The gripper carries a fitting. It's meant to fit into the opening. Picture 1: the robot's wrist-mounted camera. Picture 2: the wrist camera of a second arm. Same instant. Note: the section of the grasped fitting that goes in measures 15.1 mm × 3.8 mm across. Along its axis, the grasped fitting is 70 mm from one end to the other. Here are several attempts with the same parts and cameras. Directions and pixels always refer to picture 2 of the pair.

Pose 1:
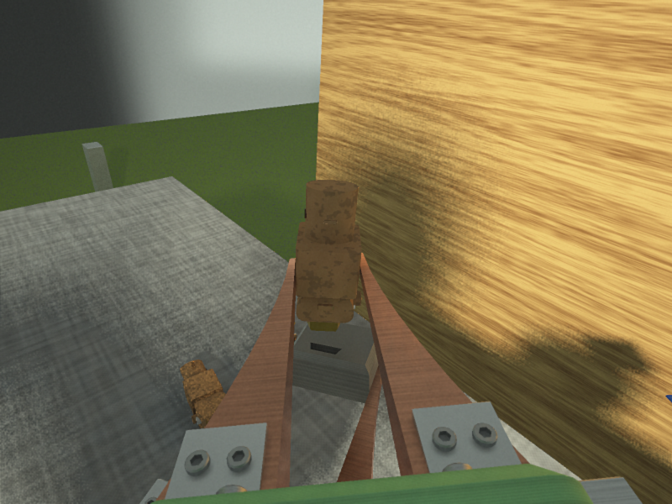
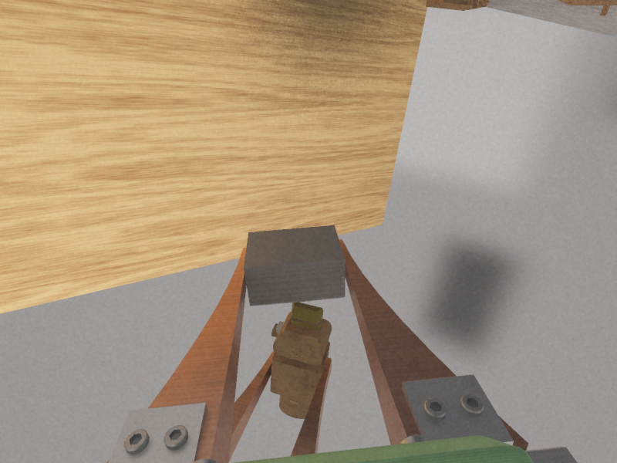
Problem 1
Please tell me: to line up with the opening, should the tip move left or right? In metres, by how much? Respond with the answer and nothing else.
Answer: left, 0.001 m
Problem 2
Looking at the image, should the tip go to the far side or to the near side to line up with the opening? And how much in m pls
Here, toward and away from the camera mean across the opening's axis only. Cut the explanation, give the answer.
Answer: near side, 0.003 m
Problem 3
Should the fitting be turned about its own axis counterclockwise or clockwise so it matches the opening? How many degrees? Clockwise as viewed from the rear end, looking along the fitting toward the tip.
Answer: clockwise, 20 degrees
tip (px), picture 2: (306, 306)
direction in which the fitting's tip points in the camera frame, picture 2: [0.09, -0.89, -0.45]

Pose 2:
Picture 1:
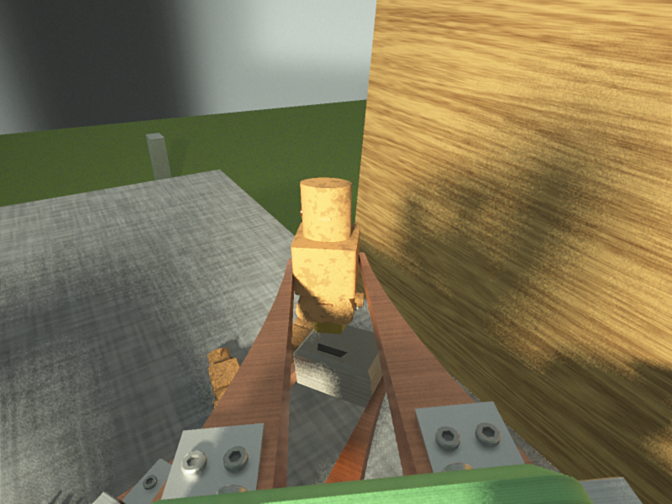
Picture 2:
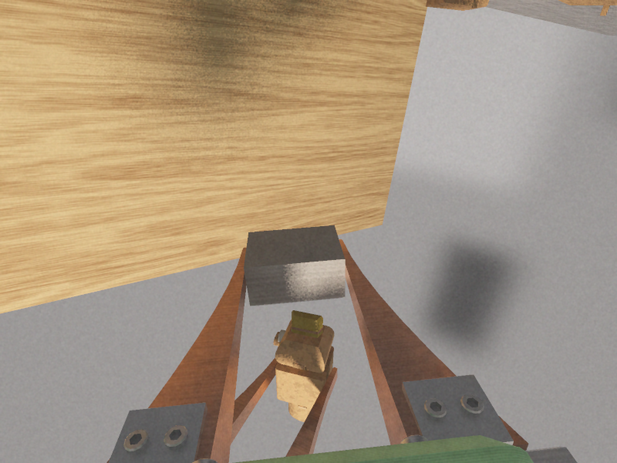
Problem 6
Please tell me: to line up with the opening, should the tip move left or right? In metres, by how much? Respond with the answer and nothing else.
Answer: 0.000 m
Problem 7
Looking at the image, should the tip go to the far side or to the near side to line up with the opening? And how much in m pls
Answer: 0.000 m
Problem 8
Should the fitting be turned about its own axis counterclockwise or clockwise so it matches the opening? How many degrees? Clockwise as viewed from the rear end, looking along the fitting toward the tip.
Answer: clockwise, 20 degrees
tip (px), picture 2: (306, 315)
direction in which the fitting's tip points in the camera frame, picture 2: [0.01, -0.88, -0.48]

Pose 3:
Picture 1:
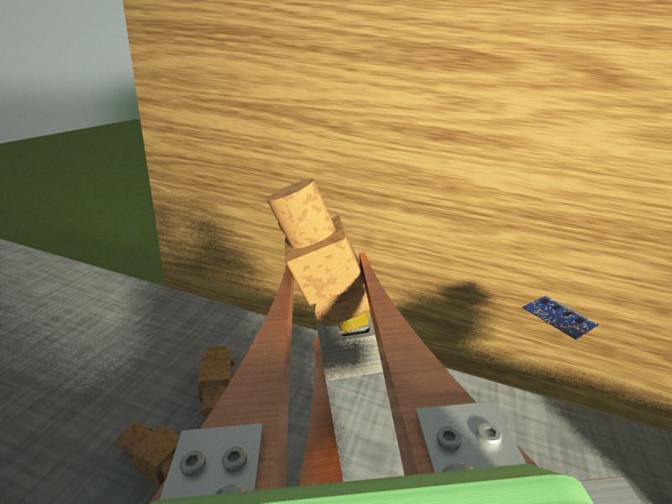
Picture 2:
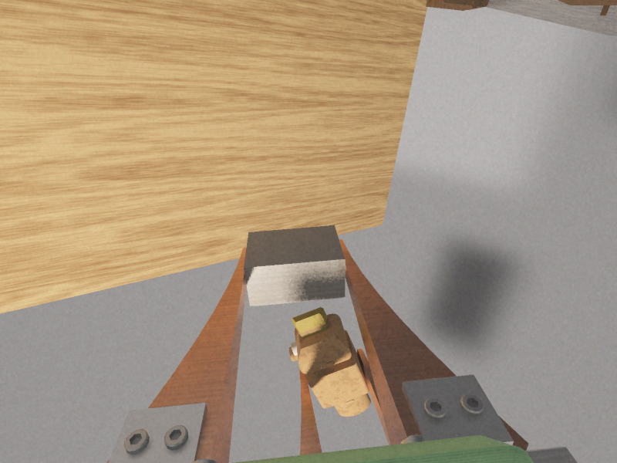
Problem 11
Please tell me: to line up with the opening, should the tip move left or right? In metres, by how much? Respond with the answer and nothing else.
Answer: 0.000 m
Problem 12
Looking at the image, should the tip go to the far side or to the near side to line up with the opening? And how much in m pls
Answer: far side, 0.005 m
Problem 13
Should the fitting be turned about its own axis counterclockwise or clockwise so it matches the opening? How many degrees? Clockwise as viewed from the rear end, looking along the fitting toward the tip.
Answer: counterclockwise, 3 degrees
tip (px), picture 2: (306, 315)
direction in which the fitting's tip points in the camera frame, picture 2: [-0.36, -0.80, -0.48]

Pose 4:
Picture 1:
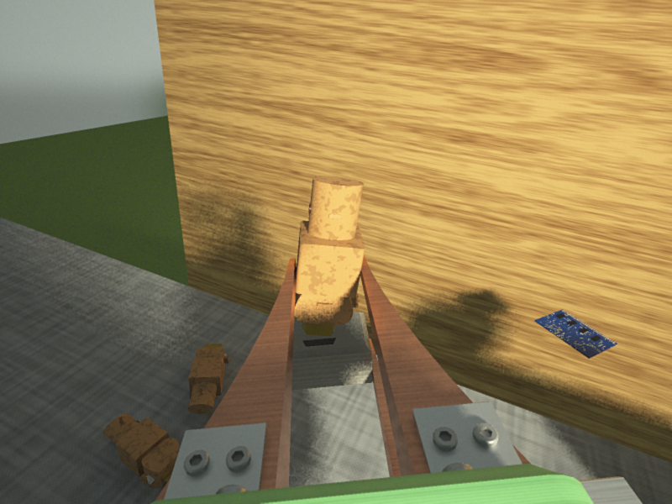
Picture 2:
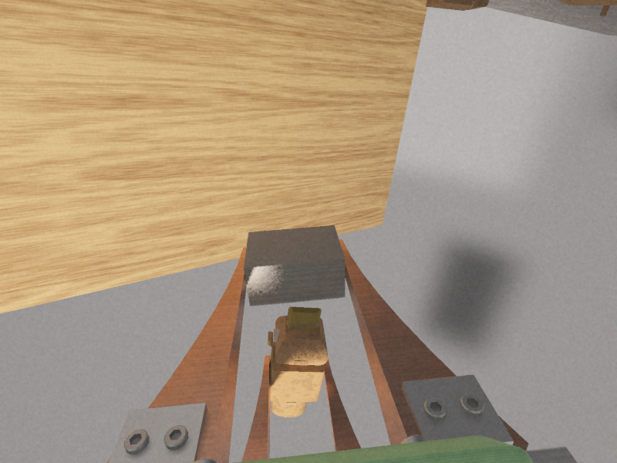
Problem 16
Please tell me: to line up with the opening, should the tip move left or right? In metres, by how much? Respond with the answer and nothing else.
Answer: 0.000 m
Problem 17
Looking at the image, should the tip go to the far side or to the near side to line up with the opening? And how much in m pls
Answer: far side, 0.002 m
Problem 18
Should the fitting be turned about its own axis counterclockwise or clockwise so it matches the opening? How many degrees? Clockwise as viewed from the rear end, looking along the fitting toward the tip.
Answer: 0 degrees
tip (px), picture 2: (305, 310)
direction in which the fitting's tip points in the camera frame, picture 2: [0.14, -0.86, -0.49]

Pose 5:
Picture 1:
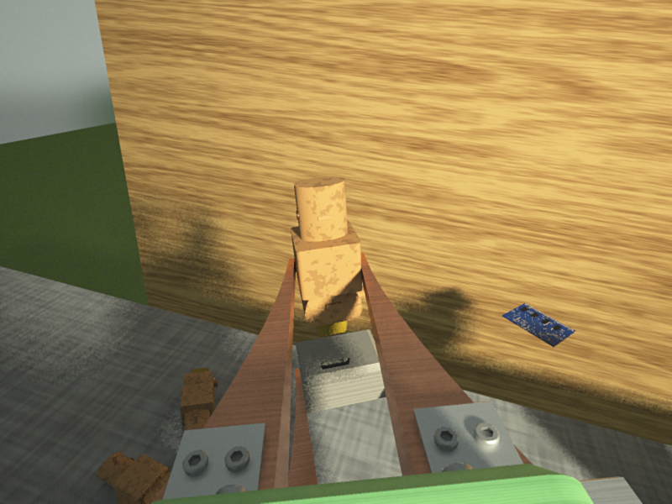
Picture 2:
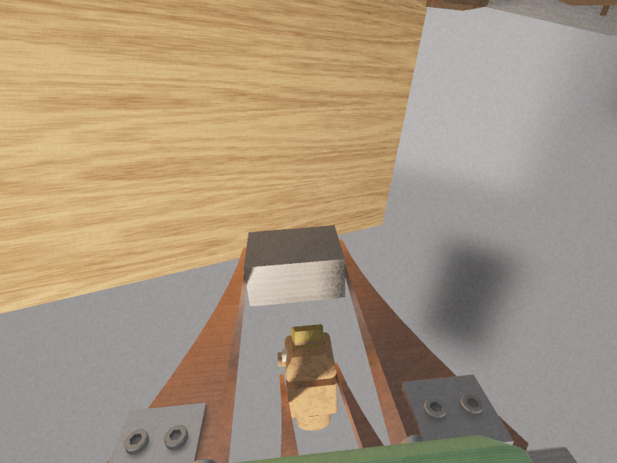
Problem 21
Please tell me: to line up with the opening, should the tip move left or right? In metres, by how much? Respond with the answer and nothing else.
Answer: 0.000 m
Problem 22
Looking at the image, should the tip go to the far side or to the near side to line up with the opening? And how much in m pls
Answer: 0.000 m
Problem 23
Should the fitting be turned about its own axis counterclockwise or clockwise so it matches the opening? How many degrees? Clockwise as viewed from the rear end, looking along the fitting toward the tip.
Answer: 0 degrees
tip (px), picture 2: (307, 328)
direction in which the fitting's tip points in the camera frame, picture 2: [-0.05, -0.87, -0.48]

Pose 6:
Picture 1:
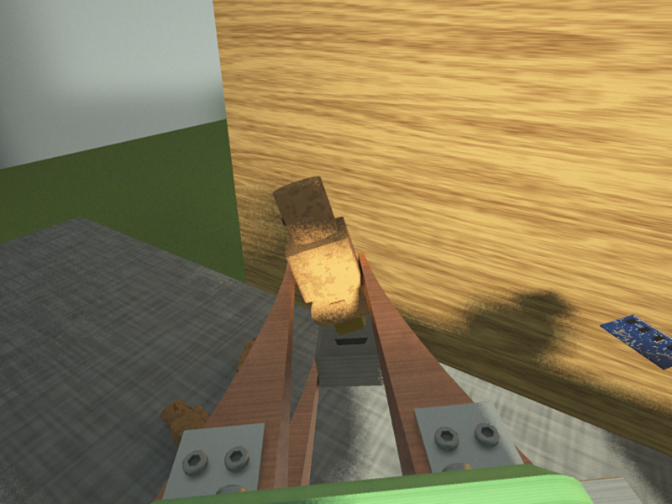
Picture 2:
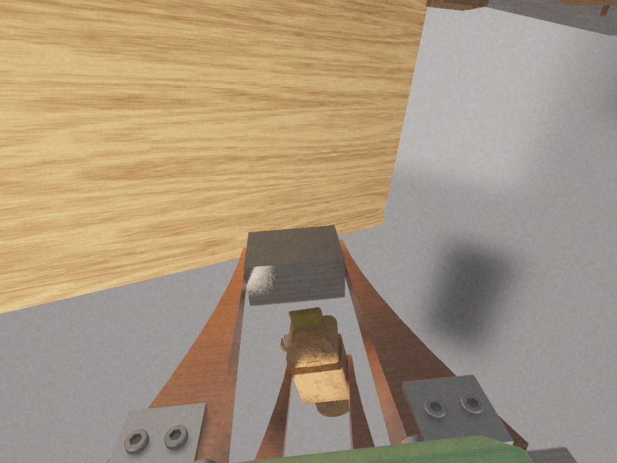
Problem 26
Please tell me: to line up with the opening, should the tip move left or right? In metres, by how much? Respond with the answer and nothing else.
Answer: right, 0.001 m
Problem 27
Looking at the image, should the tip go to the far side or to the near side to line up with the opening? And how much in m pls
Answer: far side, 0.002 m
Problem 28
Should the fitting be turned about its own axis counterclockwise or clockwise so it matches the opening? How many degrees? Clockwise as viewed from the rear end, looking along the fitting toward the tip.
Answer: clockwise, 7 degrees
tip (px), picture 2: (303, 311)
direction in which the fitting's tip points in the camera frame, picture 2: [-0.23, -0.84, -0.48]
